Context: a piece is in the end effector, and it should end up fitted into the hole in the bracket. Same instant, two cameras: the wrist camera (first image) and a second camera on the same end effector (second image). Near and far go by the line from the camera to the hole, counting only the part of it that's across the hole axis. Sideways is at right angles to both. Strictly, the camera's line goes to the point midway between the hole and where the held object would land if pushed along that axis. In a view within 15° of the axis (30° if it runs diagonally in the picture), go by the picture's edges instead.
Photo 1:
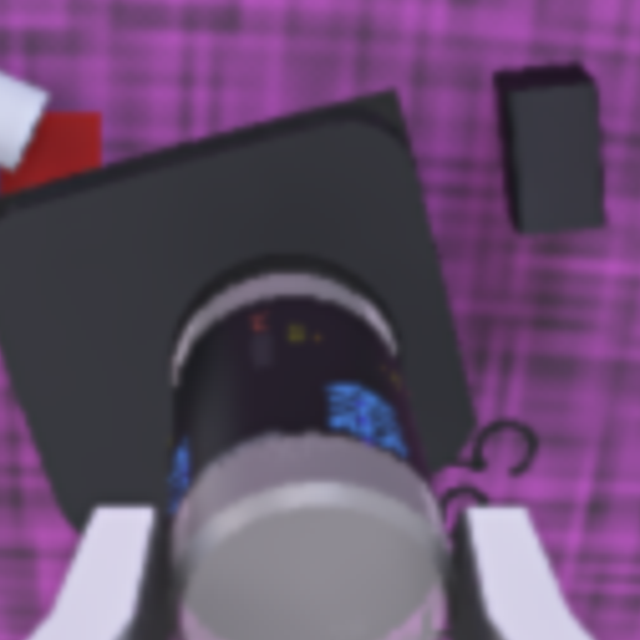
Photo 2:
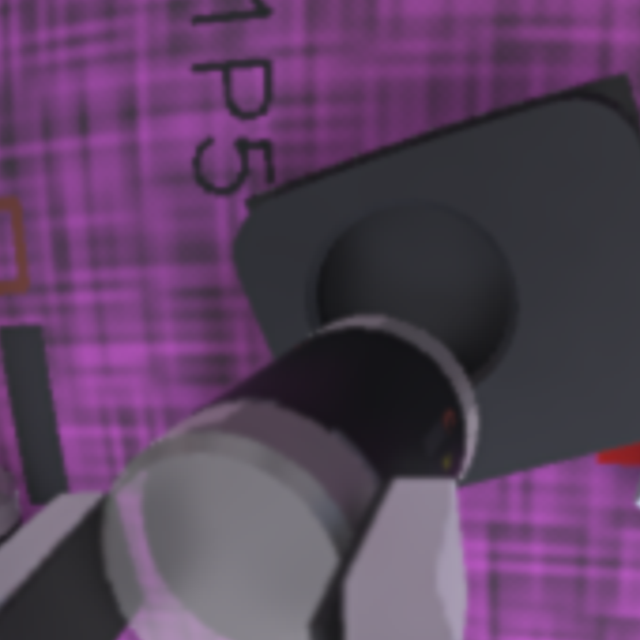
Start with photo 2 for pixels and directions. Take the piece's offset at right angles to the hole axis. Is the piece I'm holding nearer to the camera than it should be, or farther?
It's farther than it should be.
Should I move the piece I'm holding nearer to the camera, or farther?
I should move it nearer.
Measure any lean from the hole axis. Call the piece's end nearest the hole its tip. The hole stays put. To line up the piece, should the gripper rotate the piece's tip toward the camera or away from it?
Rotate the tip 3° toward the camera.
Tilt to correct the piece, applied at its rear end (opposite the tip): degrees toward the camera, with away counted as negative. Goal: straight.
-3°
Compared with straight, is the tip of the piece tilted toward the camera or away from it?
The tip is tilted 3° away from the camera.
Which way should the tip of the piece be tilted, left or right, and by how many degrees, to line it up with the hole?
Left, 7 degrees
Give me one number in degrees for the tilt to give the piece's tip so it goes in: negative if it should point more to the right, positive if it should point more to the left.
+7°
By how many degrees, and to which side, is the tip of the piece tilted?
7° to the right
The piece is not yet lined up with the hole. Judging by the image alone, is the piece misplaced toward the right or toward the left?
Toward the right
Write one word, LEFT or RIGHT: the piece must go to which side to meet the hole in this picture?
LEFT
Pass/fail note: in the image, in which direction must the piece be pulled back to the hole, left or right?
Left
